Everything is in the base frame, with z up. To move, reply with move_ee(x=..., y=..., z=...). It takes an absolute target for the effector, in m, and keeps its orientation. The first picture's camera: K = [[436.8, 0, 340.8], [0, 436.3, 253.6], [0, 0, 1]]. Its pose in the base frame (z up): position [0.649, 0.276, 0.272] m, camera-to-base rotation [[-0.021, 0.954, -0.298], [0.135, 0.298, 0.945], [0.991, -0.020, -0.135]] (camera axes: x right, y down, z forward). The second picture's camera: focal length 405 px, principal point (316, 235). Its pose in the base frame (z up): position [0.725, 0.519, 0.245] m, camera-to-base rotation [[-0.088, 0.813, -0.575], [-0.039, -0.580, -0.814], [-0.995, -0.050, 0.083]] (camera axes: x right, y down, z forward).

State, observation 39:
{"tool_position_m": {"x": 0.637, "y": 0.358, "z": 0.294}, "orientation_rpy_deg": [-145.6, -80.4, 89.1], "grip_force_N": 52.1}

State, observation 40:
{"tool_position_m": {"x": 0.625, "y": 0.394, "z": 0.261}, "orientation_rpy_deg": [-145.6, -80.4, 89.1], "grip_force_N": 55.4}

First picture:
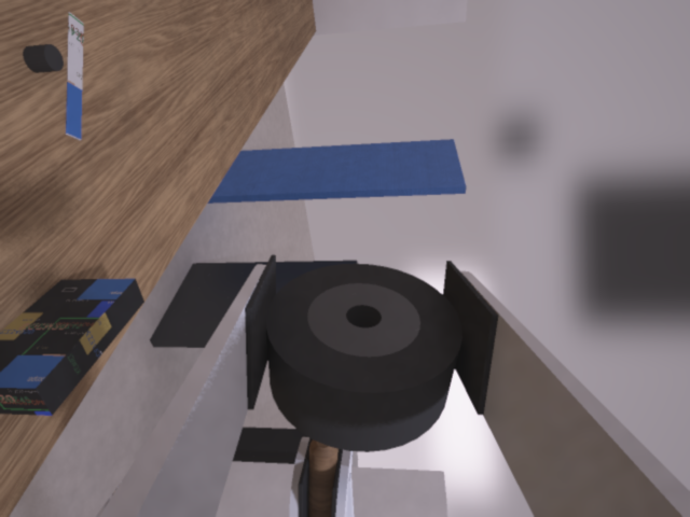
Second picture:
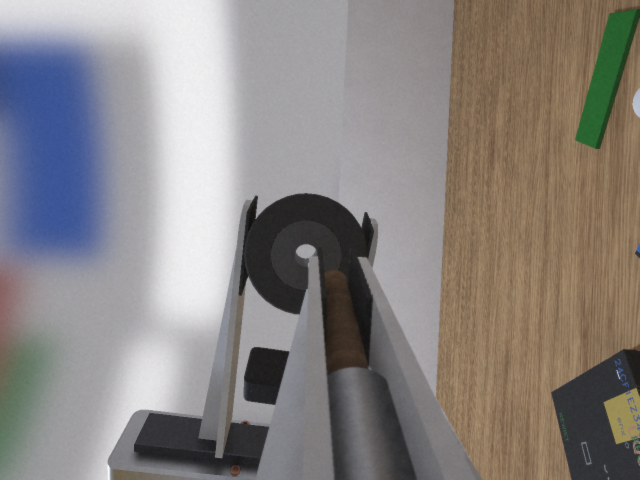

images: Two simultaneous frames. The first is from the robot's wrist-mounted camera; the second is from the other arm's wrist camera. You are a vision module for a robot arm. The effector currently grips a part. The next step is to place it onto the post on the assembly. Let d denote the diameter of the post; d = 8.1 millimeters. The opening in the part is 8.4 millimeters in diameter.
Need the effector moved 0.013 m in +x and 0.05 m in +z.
move_ee(x=0.638, y=0.394, z=0.311)
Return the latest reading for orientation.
[-145.6, -80.4, 89.1]
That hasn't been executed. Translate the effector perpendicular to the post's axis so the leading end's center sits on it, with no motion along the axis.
move_ee(x=0.624, y=0.394, z=0.253)
